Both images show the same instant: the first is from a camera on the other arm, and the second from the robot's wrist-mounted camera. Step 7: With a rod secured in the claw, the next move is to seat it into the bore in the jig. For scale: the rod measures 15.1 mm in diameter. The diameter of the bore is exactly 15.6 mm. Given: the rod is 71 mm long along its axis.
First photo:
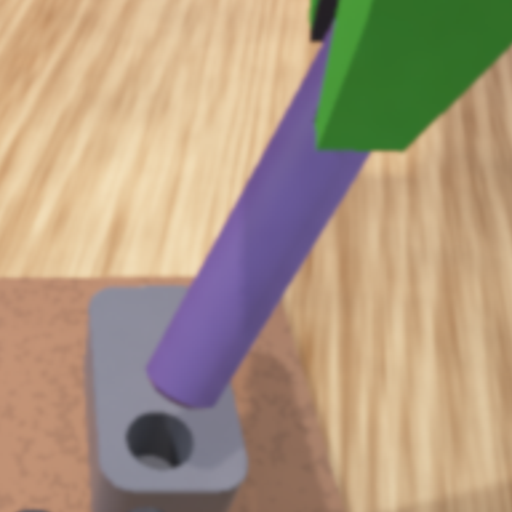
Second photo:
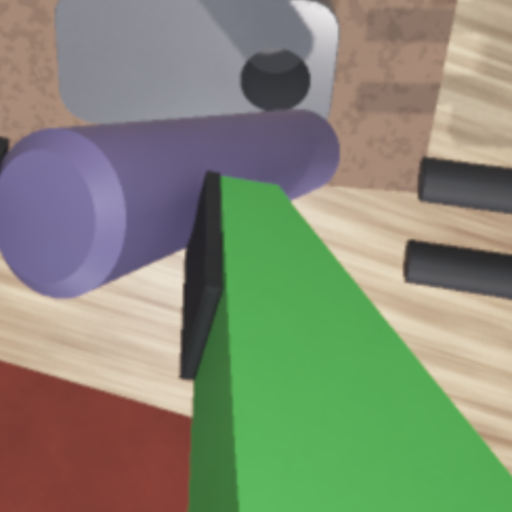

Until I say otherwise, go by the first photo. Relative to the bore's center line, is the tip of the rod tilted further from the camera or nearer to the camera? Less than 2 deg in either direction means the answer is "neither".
nearer

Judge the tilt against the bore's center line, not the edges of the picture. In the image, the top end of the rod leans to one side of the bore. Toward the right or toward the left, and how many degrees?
Toward the right, 14°

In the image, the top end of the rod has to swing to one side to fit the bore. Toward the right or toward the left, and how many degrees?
Toward the left, 14°

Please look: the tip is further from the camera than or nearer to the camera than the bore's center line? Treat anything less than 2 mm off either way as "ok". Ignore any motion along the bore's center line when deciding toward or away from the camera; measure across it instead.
nearer

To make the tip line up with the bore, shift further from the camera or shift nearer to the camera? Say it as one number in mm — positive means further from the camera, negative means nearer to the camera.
5.0

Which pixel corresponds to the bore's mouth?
(159, 440)

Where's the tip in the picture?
(176, 391)

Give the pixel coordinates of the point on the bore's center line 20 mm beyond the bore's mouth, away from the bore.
(172, 390)

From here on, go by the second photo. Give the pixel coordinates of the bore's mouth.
(275, 80)

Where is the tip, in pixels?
(302, 149)

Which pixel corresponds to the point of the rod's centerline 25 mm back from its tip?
(249, 163)

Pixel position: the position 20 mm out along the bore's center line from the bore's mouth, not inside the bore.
(275, 125)

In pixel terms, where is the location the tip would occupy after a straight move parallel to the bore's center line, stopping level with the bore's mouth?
(297, 85)

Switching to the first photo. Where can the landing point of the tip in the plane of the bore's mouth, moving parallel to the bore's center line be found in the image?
(158, 459)

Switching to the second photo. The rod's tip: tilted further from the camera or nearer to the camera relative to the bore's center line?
further

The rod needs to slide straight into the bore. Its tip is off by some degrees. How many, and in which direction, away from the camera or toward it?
27 degrees, away from the camera.
